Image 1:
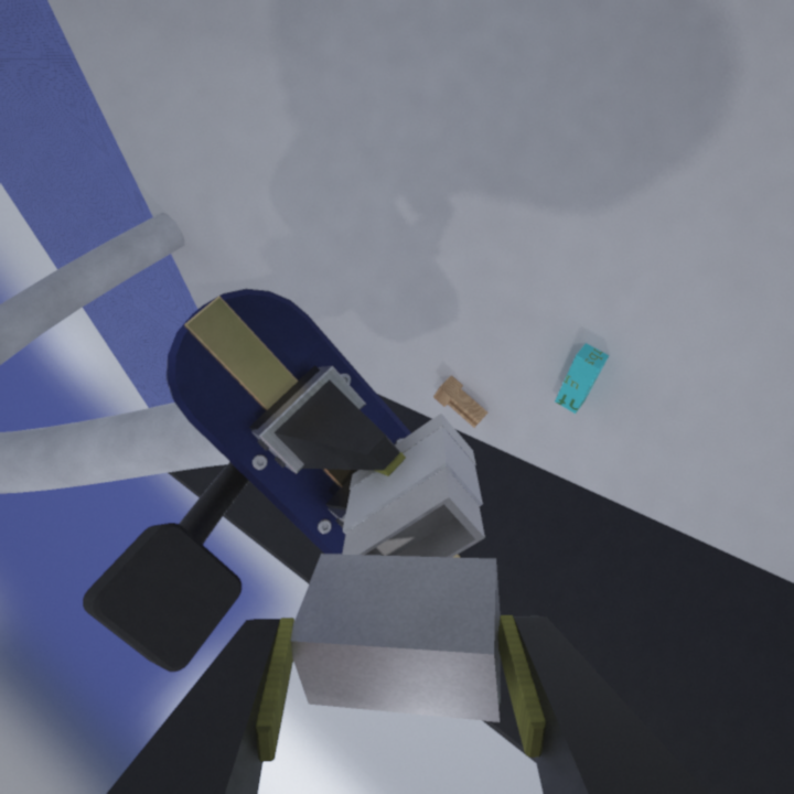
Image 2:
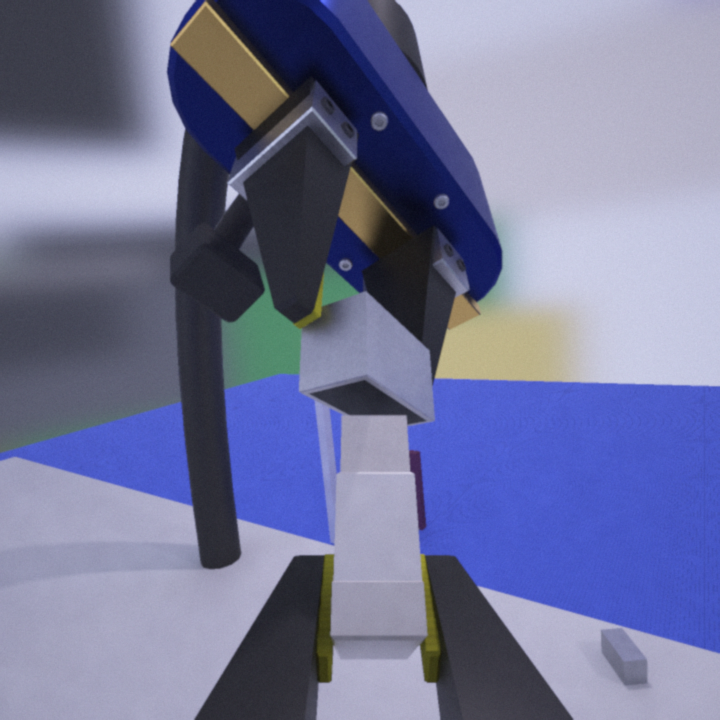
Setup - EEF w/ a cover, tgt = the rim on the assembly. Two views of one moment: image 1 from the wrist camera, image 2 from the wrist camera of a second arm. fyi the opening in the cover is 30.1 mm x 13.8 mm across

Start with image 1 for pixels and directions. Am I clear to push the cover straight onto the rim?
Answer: Not yet. Tilt the cover's tail end 8.3 degrees right and 6.0 degrees closer to the camera, pivoting on its leading end. Roll it 31.2 degrees counterclockwise, as seen from its tail end. Then push it straight on.
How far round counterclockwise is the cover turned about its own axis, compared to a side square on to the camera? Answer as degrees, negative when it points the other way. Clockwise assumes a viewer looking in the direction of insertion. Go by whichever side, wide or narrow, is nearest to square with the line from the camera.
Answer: 14.8
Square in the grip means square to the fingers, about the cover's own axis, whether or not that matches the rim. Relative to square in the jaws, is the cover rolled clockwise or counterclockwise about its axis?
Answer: Counterclockwise
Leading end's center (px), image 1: (411, 587)
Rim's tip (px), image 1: (411, 552)
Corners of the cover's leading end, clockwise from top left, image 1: (321, 552), (496, 557), (500, 621), (337, 612)
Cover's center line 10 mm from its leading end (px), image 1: (402, 631)
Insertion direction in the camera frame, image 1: [0.03, -0.39, 0.92]
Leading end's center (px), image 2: (372, 408)
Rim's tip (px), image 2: (372, 448)
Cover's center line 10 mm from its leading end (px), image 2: (371, 368)
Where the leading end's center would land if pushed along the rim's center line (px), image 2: (373, 448)
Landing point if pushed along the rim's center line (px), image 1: (411, 552)
